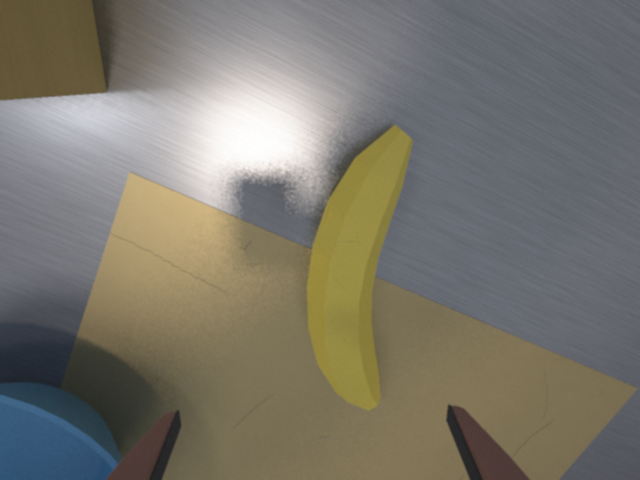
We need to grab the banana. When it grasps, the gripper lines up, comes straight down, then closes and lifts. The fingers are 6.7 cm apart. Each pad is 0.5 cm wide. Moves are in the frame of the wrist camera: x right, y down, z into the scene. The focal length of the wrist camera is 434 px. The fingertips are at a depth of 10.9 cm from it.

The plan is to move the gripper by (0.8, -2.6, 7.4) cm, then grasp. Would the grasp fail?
No.

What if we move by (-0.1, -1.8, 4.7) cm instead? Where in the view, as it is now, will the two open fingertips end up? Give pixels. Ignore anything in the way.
(218, 313) and (405, 310)

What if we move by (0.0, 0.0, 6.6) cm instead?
(233, 350) and (399, 347)
